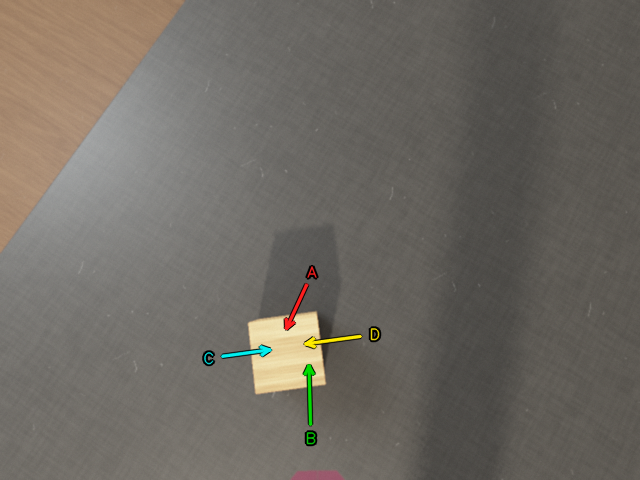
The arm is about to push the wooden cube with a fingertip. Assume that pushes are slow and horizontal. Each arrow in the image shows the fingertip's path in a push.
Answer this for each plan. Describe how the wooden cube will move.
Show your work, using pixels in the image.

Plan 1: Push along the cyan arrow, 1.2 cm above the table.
Center of mass: [288, 348]
Path: [222, 356] to [269, 349]
The line of the push goes through the center of mass.
That leaves almost no lever to turn it.
Answer: It slides along with almost no turn.
